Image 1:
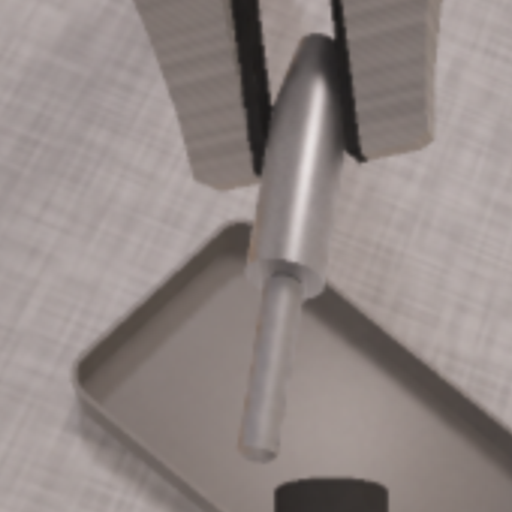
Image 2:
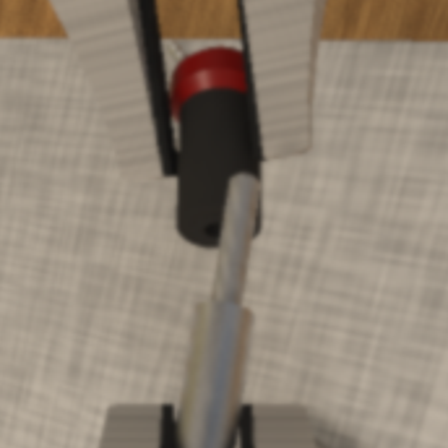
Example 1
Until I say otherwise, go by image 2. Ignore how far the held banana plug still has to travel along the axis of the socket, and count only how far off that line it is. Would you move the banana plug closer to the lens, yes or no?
No

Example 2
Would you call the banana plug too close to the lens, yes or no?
Yes

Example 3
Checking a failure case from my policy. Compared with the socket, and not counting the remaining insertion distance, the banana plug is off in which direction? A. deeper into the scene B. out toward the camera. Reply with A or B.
B

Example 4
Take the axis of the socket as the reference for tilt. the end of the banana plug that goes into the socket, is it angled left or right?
right

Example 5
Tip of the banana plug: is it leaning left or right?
Right.

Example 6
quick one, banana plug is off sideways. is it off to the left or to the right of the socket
to the right

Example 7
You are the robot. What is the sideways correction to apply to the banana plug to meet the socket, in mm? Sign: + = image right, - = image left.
-3.7 mm

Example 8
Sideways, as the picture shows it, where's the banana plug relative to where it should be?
Too far right

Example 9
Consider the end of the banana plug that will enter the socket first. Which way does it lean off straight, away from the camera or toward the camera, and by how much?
Toward the camera, 3°
